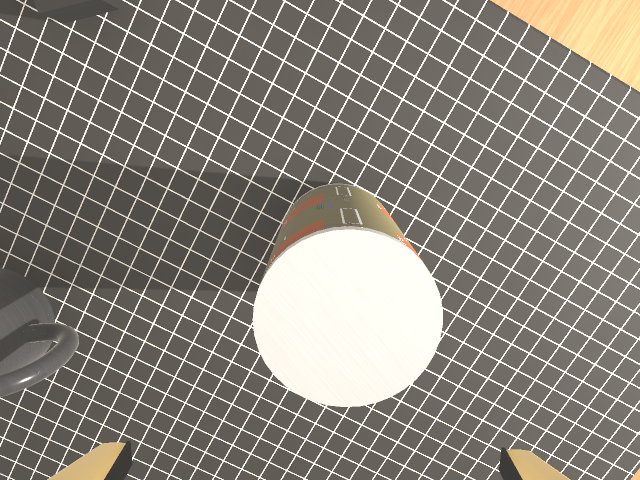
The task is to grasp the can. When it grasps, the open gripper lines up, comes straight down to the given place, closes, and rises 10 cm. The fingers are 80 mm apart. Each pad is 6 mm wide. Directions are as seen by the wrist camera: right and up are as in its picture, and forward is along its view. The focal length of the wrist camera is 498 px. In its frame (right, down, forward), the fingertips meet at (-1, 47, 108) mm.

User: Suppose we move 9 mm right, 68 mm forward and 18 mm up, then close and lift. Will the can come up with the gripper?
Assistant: Yes

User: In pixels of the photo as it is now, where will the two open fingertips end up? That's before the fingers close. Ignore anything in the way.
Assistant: (230, 319) and (456, 323)

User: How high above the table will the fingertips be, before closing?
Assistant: 118 mm

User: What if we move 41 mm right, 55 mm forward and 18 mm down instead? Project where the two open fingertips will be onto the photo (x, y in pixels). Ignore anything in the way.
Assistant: (320, 436) and (564, 441)
